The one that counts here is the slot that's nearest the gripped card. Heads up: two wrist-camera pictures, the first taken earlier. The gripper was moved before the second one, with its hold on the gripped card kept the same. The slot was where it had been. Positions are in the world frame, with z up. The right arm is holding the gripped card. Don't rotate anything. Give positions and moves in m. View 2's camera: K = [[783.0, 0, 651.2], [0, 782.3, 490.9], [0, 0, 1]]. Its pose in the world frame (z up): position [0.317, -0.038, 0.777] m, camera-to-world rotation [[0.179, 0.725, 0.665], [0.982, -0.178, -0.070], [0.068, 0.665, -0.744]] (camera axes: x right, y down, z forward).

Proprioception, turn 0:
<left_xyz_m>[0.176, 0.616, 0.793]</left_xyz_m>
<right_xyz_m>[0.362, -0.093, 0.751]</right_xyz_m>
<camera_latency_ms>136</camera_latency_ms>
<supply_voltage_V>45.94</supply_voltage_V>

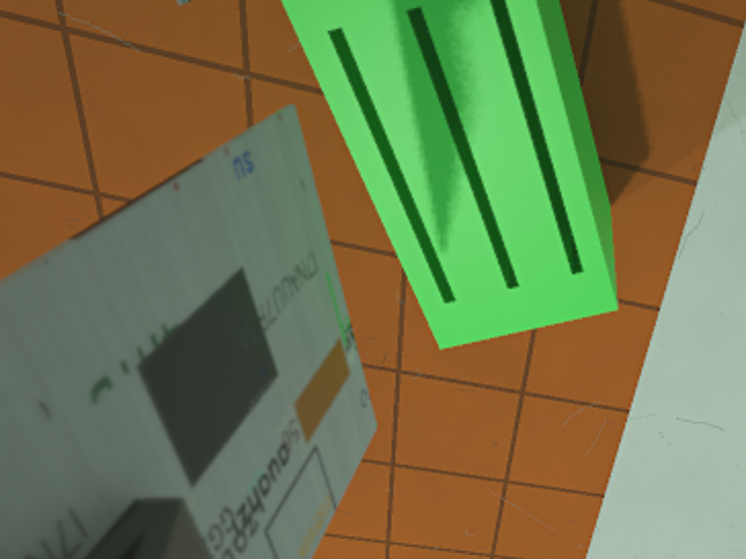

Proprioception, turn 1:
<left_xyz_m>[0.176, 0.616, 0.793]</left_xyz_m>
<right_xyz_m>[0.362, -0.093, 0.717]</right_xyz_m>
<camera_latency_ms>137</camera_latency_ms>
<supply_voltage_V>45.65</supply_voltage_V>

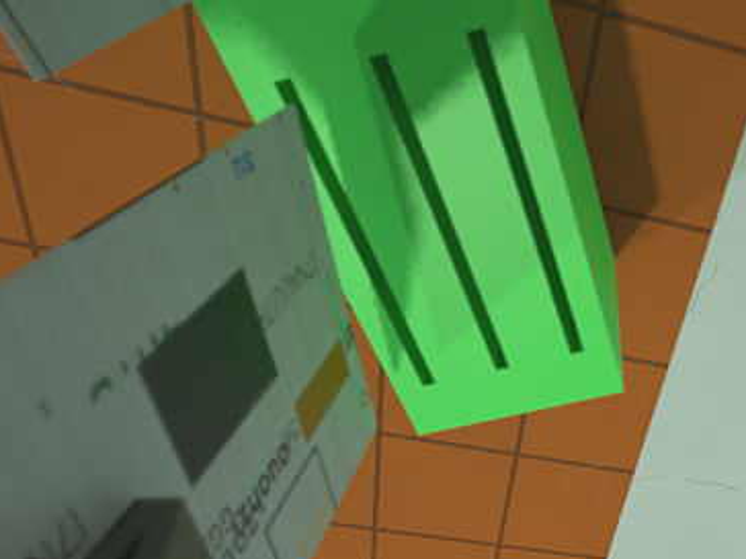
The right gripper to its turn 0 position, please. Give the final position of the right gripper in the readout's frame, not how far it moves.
[0.362, -0.093, 0.751]
